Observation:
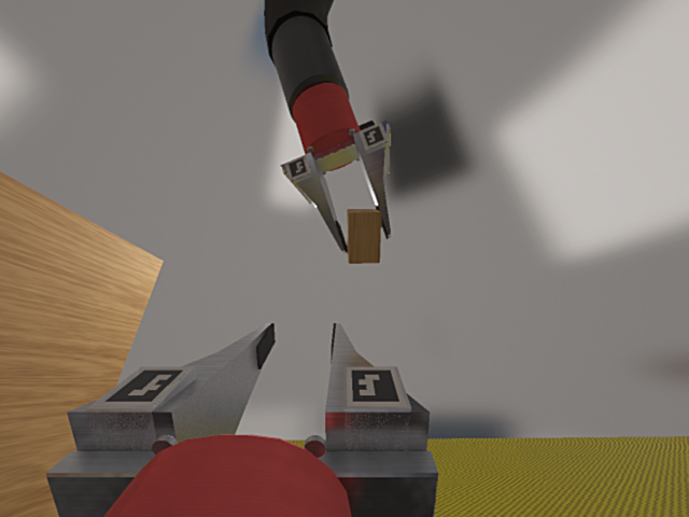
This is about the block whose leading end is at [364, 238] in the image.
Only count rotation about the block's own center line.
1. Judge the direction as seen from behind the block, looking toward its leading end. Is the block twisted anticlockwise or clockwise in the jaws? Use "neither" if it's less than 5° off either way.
Anticlockwise
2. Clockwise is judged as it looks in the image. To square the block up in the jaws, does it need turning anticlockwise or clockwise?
Anticlockwise
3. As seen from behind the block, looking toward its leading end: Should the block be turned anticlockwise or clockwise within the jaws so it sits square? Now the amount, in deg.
20° clockwise
